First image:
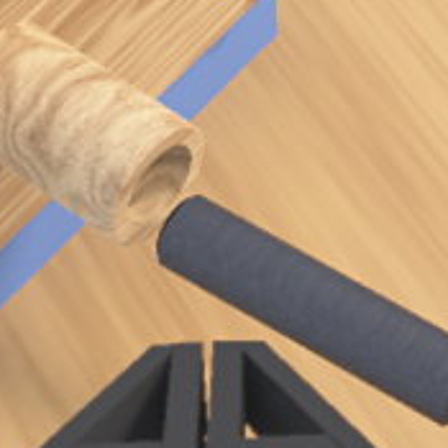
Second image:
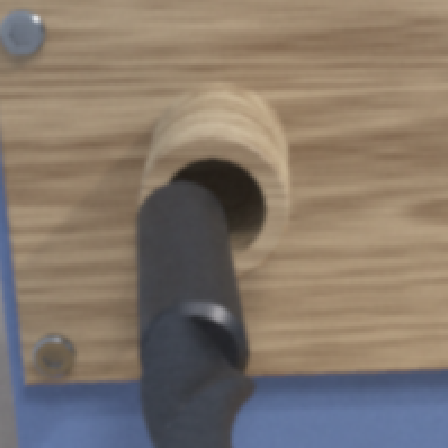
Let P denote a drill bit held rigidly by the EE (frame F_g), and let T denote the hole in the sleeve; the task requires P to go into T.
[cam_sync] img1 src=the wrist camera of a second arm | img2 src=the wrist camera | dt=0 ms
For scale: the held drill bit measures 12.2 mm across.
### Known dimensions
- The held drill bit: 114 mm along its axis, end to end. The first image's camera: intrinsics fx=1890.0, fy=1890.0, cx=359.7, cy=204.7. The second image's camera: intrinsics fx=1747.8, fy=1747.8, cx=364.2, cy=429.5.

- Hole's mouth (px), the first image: [159, 186]
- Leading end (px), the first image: [175, 227]
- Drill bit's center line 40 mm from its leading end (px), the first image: [403, 355]
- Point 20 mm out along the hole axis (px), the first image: [262, 254]
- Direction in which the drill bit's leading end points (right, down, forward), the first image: [-0.84, -0.45, 0.30]
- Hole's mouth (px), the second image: [213, 209]
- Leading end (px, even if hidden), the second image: [180, 222]
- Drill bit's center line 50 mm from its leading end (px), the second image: [194, 353]
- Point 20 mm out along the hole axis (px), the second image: [208, 253]
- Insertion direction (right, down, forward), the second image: [-0.05, -0.40, 0.92]
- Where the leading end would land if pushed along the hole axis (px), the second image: [183, 208]
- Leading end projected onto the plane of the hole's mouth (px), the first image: [141, 204]
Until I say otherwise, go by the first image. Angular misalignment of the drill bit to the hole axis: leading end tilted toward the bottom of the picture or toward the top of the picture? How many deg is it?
Down, 4°
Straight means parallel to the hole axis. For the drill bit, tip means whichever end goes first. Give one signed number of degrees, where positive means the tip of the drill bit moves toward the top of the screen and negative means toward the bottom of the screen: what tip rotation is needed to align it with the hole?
4
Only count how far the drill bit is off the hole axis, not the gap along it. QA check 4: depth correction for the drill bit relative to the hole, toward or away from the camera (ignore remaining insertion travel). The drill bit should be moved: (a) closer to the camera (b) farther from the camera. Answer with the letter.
b
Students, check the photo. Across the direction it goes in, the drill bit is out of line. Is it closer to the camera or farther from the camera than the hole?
Closer
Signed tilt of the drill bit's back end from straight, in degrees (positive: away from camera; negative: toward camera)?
+2°
